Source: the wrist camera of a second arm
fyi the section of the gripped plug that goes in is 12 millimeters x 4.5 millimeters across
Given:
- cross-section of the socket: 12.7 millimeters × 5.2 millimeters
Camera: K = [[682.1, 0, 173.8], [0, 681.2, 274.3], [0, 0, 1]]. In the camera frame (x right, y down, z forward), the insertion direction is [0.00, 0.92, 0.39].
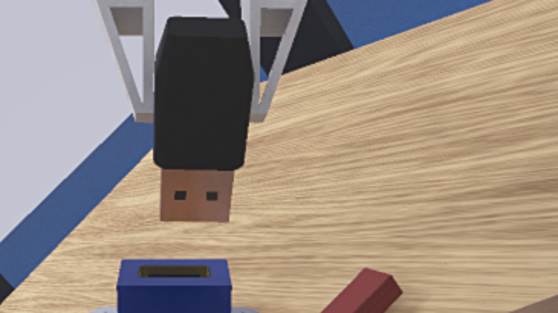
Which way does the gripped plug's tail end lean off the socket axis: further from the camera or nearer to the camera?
nearer

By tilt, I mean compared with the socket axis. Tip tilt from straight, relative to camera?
19° away from the camera.

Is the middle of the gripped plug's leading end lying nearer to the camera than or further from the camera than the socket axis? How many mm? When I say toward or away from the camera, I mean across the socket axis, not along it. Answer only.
nearer, 3.7 mm

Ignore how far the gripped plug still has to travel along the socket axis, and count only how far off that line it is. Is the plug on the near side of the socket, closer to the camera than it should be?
Yes

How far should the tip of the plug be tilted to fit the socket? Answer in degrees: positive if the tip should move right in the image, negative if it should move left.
+2°

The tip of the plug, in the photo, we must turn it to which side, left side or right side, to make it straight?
right
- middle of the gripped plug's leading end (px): (193, 215)
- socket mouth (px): (174, 271)
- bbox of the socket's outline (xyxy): [139, 266, 208, 277]
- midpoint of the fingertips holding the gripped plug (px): (200, 118)
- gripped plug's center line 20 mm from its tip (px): (200, 111)
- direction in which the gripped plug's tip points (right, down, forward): [-0.04, 0.75, 0.66]
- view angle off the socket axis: 67°
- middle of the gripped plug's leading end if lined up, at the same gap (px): (174, 208)
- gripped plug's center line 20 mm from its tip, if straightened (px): (195, 97)
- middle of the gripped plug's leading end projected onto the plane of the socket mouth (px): (193, 279)
